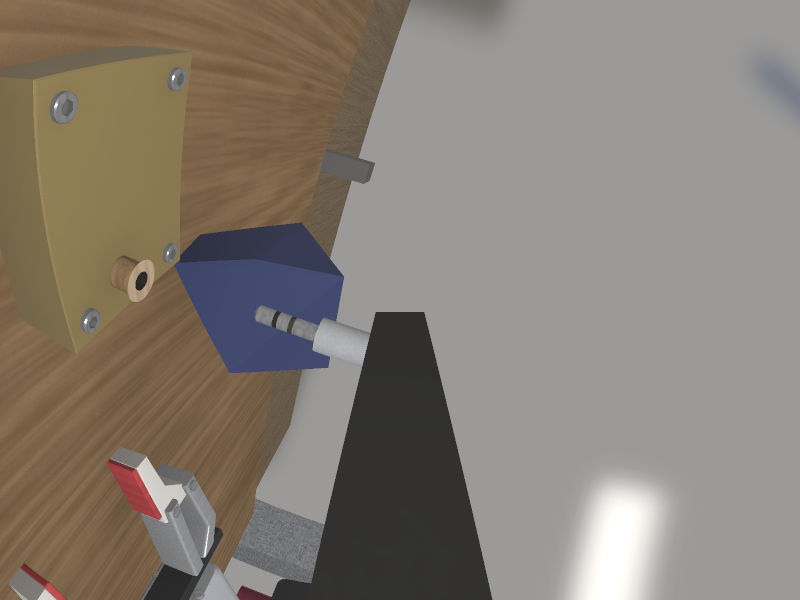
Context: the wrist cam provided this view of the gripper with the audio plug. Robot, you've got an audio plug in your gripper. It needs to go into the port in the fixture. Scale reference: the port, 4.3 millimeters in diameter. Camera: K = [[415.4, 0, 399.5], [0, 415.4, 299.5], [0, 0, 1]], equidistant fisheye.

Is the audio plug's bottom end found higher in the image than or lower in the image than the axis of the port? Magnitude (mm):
2.9 mm higher
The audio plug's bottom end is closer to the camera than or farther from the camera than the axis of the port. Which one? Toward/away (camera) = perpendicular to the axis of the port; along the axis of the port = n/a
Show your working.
Tip at [256, 312], port at [141, 281]
Gap along the axis ≈ 25.3 mm
Pushed straight in, it lands at [161, 274]
Its miss has a component of 16.1 px farther from the camera
Scale that way ≈ 2.37 px/mm
Offset = 16.1 / 2.37 = 6.8 mm
So: farther
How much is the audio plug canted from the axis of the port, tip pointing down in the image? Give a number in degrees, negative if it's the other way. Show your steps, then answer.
Tip at [256, 312]
20 mm back along its center line: [346, 343]
If it were straight, that would be at [346, 345]
The difference has a component of 1.6 px up in the image
At about 4.97 px/mm, that's 1.6 / 4.97 = 0.3 mm
Its rear end leans asin(0.3 / 20) = 1° that way, so its tip points down in the image
So: 1
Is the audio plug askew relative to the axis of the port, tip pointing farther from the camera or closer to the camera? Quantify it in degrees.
1° farther
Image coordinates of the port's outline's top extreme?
[145, 271]
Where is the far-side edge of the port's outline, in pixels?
[146, 282]
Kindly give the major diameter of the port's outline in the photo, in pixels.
20
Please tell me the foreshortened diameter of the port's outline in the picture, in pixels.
11
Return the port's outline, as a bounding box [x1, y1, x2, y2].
[135, 271, 147, 290]
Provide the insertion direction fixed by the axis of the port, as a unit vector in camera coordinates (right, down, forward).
[-0.94, -0.33, -0.01]
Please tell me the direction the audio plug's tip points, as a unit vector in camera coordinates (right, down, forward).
[-0.95, -0.31, 0.01]
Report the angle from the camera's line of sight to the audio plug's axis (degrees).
71
